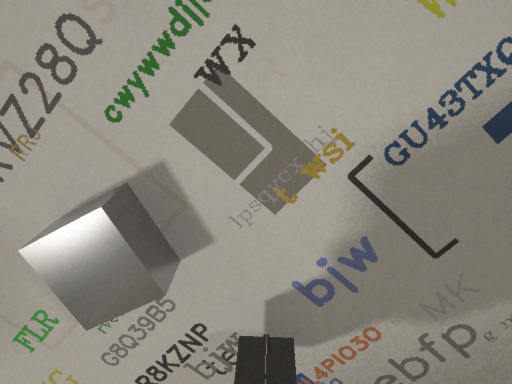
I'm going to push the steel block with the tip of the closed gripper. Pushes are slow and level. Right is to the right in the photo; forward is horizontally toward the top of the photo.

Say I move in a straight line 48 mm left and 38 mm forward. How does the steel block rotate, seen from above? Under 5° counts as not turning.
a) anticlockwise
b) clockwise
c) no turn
a

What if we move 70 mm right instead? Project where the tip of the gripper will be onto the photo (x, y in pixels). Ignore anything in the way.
(468, 363)
